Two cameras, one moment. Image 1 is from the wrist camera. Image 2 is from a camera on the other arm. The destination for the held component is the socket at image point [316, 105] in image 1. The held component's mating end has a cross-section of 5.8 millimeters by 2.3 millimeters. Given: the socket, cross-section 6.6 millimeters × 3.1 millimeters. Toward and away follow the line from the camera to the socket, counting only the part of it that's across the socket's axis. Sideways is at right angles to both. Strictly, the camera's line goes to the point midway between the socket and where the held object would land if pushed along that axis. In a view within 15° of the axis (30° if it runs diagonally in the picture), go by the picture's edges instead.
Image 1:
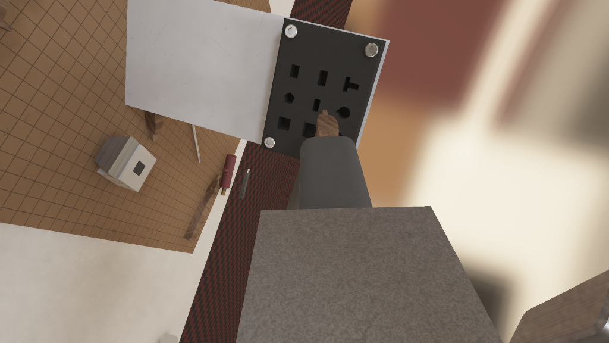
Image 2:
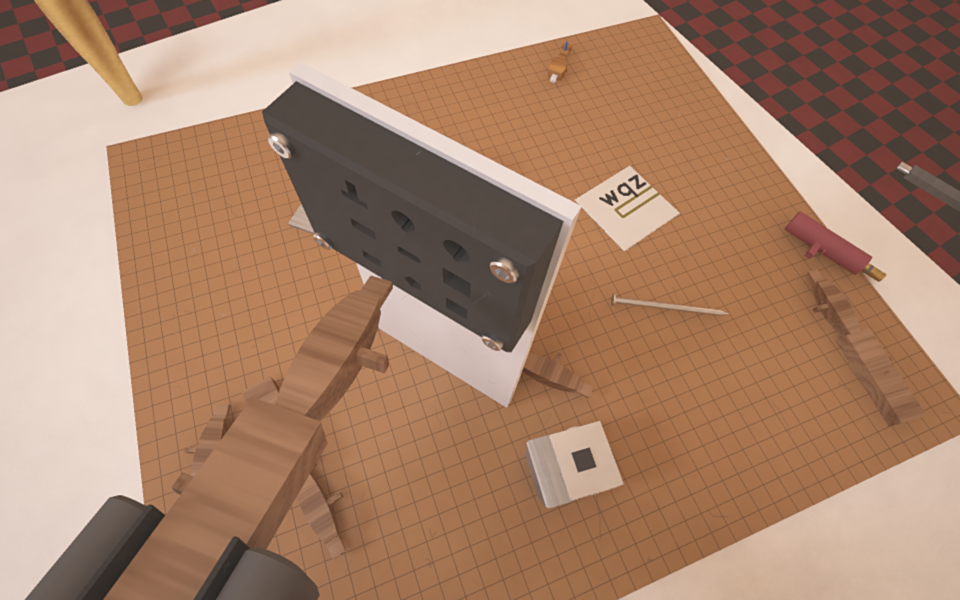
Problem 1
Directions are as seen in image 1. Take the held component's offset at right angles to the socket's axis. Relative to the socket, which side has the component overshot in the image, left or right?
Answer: Right

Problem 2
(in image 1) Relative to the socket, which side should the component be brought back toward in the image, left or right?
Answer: Left

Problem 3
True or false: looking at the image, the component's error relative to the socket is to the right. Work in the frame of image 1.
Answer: True

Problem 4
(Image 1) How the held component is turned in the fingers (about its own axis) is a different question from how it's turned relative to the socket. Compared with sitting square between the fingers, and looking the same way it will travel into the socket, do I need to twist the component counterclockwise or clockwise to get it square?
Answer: counterclockwise

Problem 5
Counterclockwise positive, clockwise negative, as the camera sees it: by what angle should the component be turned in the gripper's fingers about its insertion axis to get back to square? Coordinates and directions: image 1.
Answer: 8.4°

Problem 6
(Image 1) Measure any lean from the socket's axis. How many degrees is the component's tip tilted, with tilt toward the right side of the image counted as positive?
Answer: -12.5°

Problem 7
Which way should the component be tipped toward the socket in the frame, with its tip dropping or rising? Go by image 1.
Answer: dropping

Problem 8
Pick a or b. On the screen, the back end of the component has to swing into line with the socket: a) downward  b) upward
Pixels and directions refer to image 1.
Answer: b

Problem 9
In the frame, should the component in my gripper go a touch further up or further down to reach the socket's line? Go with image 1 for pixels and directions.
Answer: up

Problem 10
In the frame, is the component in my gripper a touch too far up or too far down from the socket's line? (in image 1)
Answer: down

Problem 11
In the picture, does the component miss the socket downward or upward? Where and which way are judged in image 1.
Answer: It misses downward in the picture.
